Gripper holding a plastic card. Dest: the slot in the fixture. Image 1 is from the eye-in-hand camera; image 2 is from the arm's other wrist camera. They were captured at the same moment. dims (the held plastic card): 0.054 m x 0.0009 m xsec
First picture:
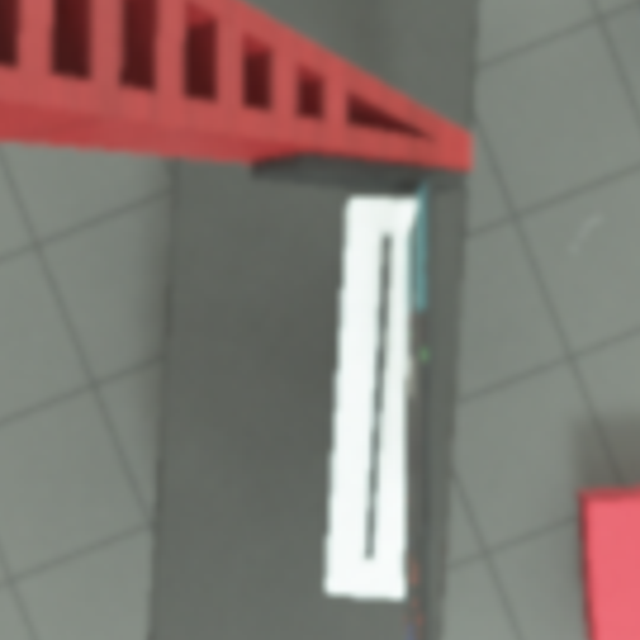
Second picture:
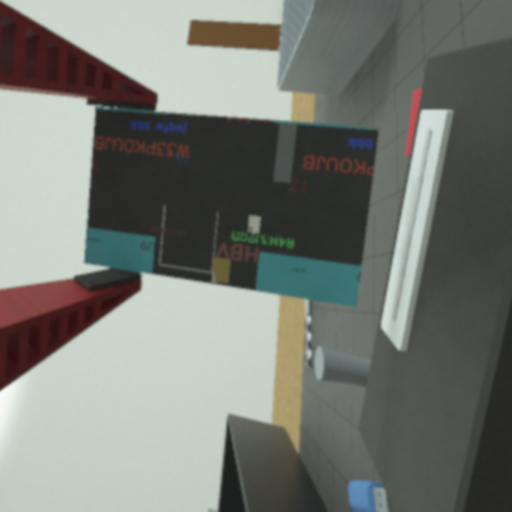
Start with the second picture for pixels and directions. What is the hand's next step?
Twist the plastic card 3 degrees clockwise, as seen from its back end. Shift the plastic card 1.0 mm toward the bottom of the picture and 4.5 mm nearer to the camera. Then slide it straight in.
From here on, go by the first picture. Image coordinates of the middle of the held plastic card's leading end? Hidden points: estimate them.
[406, 404]
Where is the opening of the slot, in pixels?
[378, 398]
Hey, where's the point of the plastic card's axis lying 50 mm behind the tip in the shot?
[415, 430]
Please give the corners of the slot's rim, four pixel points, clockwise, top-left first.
[382, 237], [392, 237], [374, 557], [363, 557]
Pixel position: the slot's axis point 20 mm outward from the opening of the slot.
[377, 409]
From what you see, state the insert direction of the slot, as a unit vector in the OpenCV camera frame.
[0.01, -0.02, 1.00]
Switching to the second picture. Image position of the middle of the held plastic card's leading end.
[367, 218]
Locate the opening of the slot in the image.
[410, 228]
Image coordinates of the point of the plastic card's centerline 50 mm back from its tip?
[196, 198]
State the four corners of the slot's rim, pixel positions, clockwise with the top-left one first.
[427, 132], [430, 132], [395, 319], [392, 316]
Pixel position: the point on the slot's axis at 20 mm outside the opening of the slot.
[333, 217]
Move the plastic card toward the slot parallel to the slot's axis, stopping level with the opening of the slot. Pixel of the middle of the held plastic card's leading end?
[403, 223]
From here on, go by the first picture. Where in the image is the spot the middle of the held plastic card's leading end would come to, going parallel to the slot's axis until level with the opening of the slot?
[405, 399]
